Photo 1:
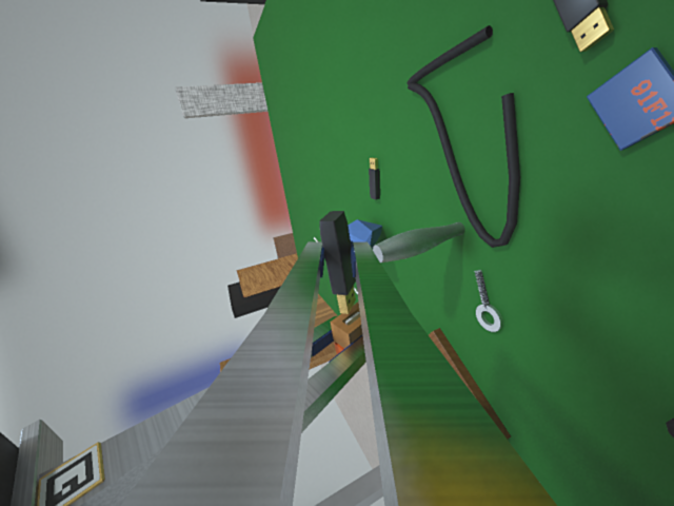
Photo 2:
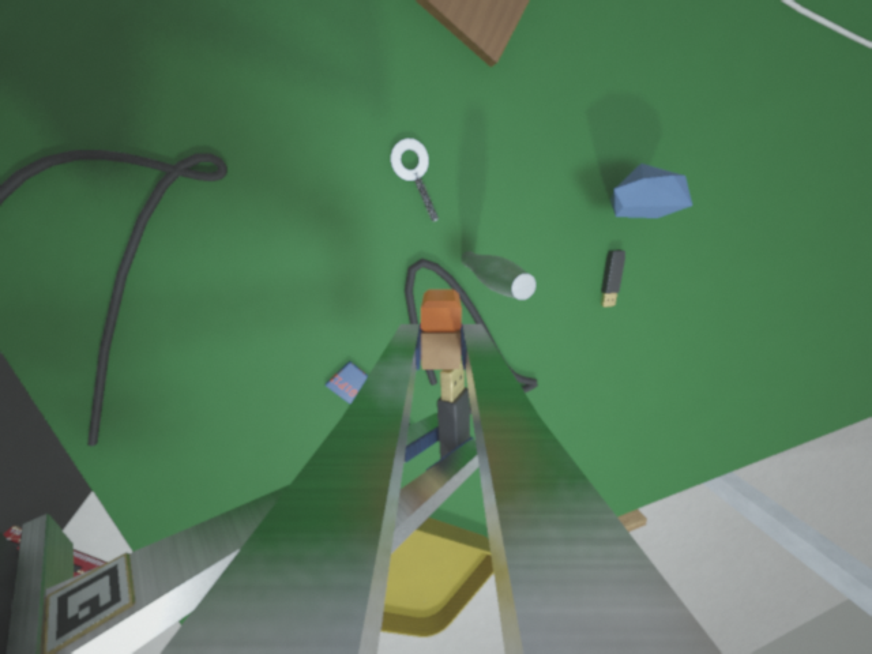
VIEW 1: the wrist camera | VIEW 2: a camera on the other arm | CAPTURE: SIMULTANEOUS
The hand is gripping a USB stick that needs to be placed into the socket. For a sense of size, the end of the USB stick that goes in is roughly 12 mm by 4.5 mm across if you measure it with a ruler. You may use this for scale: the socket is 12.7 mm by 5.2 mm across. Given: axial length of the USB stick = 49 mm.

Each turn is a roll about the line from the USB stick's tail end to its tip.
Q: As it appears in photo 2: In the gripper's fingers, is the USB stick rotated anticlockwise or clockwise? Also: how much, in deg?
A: 22° anticlockwise
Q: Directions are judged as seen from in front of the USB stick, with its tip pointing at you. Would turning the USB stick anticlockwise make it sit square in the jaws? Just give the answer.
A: no
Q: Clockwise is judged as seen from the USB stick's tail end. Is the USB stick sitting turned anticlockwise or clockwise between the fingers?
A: clockwise
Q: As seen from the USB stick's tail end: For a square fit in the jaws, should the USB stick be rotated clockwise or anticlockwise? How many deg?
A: 22° anticlockwise
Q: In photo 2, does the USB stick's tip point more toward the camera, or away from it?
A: toward
